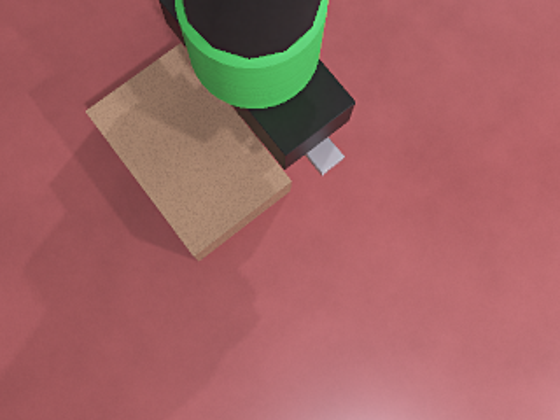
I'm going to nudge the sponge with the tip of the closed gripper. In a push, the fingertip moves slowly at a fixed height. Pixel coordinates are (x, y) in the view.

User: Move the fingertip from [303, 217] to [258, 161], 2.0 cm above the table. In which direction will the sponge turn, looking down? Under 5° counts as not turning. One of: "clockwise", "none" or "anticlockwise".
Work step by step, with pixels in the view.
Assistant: In the view, it goes mostly up.
The center of mass is at [189, 151].
The push's line passes right of the center of mass.
Pushing up, right of the center of mass, turns it counterclockwise.
Answer: anticlockwise
